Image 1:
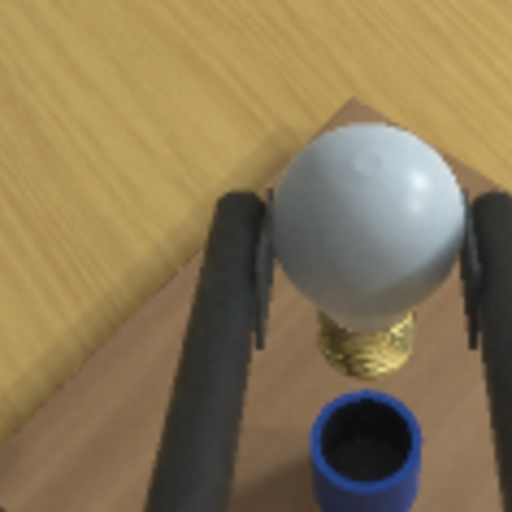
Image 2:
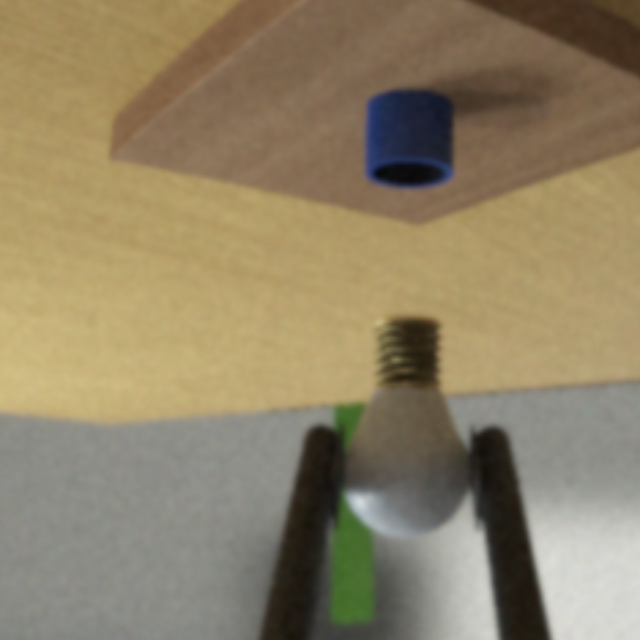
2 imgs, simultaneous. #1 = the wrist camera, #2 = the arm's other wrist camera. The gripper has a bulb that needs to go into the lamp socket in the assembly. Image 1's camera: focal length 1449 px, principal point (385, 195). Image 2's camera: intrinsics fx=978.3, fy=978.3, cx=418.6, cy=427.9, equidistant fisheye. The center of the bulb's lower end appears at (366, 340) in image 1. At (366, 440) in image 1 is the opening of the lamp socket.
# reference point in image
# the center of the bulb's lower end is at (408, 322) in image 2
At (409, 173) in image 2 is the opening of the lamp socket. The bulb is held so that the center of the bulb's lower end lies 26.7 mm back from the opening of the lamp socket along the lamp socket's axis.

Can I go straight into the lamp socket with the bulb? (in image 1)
Yes. It's lined up and straight, so guide it straight in.
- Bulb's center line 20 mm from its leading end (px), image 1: (367, 250)
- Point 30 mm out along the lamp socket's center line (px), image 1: (367, 327)
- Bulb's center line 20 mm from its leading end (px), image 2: (407, 440)
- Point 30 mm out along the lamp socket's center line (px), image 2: (407, 341)
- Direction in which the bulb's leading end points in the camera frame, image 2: [0.01, -1.00, 0.09]
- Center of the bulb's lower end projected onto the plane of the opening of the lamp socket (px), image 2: (410, 174)
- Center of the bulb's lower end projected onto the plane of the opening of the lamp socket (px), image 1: (364, 439)
